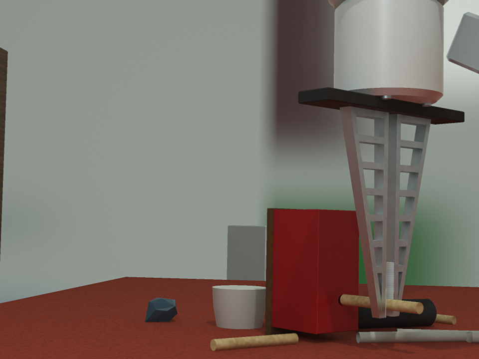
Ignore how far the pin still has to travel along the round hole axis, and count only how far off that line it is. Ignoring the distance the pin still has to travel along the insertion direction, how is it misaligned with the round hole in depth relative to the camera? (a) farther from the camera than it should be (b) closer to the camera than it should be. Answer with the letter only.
b
